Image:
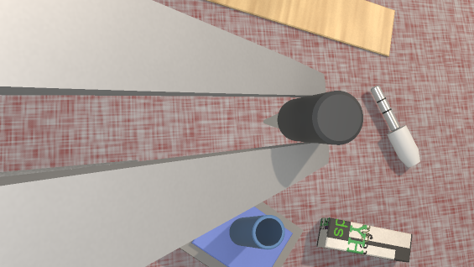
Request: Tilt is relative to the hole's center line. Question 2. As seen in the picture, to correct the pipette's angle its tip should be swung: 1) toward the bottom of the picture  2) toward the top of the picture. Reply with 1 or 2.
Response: 1

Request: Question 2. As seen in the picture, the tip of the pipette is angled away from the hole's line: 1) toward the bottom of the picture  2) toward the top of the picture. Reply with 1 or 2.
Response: 2

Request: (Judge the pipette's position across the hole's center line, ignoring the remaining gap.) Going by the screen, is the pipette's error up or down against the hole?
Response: The error is up on the screen.

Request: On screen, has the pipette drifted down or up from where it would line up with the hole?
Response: Up

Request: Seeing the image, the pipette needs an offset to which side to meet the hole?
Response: The right

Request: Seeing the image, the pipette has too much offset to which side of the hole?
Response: The left

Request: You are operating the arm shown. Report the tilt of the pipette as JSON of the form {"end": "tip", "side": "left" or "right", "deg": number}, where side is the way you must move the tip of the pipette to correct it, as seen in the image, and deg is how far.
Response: {"end": "tip", "side": "left", "deg": 2}
